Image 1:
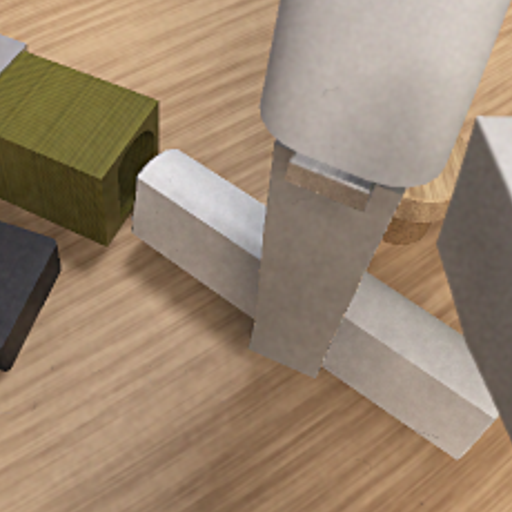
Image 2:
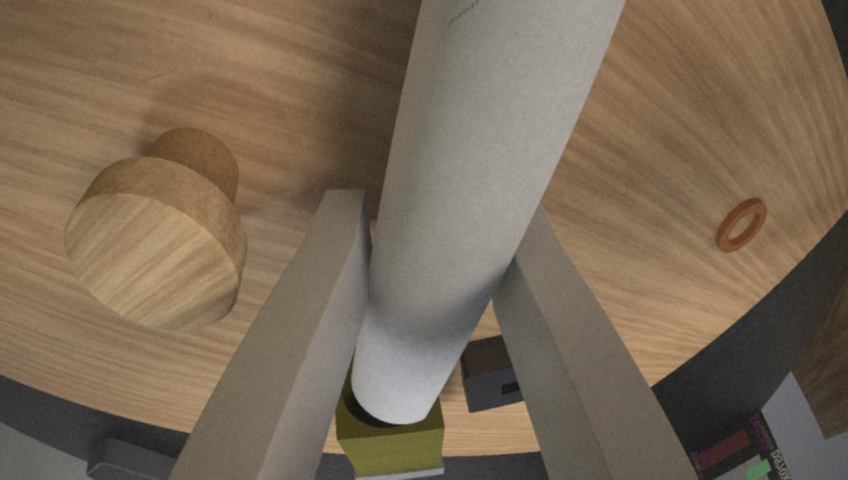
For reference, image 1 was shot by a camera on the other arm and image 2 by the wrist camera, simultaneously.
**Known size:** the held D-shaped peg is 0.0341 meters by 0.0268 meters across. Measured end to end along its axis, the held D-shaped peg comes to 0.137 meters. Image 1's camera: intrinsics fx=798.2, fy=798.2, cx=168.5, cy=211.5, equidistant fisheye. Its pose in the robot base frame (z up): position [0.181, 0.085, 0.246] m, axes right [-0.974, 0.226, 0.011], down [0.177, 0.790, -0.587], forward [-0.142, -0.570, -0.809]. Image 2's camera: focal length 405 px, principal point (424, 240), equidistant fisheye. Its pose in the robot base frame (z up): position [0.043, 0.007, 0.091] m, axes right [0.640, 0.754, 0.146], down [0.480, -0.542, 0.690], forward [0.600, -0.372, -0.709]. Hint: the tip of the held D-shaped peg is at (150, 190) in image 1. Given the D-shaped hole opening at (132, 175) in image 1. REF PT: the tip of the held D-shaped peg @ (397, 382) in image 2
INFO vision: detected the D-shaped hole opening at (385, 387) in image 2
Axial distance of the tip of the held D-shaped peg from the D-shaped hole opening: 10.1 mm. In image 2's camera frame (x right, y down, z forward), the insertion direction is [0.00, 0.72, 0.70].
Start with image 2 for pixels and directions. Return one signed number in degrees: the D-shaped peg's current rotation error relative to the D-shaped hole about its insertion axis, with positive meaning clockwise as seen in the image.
8
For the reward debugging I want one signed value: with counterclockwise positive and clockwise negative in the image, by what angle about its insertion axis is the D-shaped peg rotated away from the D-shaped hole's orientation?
-8°
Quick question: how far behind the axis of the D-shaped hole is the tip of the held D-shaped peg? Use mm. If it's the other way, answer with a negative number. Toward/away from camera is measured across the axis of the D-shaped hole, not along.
-3
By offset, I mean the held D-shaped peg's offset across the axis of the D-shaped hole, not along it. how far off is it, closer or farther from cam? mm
closer, 3 mm
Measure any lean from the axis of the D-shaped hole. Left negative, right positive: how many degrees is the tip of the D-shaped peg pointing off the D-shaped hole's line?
-12°
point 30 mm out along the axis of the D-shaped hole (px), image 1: (208, 206)
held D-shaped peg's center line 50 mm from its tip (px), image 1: (267, 269)
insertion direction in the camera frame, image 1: [-0.89, -0.38, 0.26]
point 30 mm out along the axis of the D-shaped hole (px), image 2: (378, 349)
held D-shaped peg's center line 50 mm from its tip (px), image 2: (428, 297)
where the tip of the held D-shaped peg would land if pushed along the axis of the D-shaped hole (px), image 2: (399, 393)
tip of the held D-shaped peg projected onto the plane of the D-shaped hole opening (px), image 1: (125, 179)
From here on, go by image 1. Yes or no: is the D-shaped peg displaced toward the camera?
Yes
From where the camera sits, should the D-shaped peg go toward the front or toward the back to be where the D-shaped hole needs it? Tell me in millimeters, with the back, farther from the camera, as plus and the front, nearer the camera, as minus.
+6 mm
